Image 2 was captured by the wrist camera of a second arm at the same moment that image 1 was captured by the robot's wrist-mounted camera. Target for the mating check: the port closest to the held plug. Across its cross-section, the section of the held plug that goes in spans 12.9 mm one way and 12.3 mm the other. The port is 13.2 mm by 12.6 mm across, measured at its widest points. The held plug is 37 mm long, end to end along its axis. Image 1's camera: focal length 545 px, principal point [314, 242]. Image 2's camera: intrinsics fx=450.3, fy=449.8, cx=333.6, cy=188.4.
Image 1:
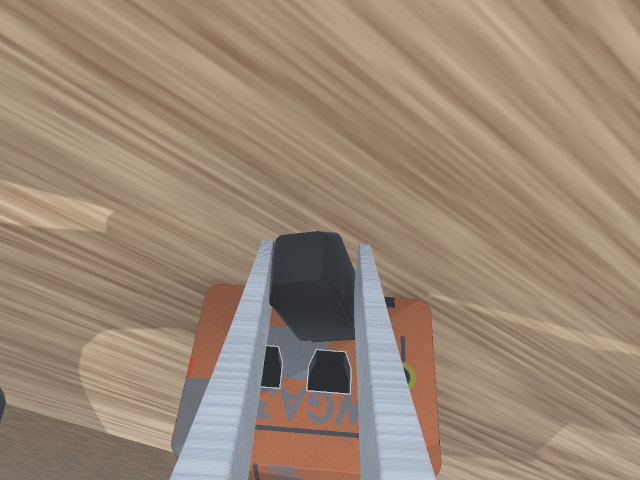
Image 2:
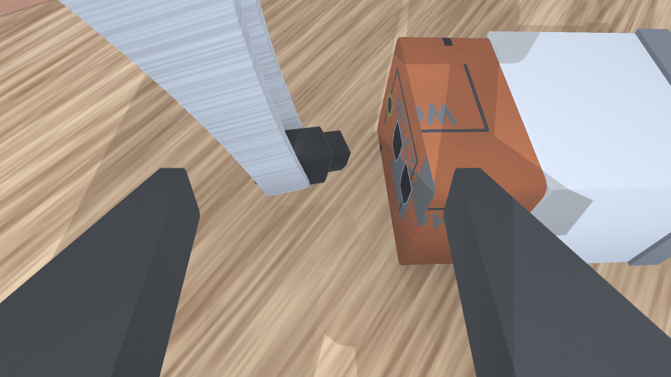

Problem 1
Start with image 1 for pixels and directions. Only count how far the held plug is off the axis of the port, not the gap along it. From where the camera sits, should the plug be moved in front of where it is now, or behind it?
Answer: in front
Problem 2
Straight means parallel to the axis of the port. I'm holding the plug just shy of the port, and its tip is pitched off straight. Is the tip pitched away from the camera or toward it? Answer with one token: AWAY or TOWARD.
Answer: AWAY
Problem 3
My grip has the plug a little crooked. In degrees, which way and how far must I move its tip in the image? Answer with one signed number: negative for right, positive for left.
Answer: 15°
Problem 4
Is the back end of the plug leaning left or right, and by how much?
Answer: Left, 15°
